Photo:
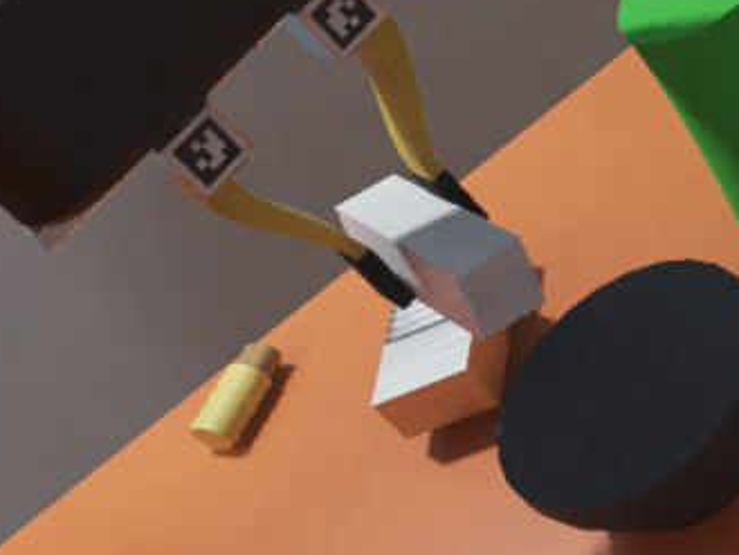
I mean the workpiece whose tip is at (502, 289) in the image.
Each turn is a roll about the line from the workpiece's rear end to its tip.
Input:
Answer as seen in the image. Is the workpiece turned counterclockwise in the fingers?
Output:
No

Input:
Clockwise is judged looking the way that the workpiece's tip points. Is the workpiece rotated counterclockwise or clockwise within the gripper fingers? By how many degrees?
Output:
18° counterclockwise

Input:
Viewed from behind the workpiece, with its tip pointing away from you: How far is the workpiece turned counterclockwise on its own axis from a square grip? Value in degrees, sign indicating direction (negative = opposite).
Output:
18

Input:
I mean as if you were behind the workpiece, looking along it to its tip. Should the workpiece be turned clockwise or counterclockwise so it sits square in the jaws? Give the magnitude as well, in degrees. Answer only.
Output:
18° clockwise
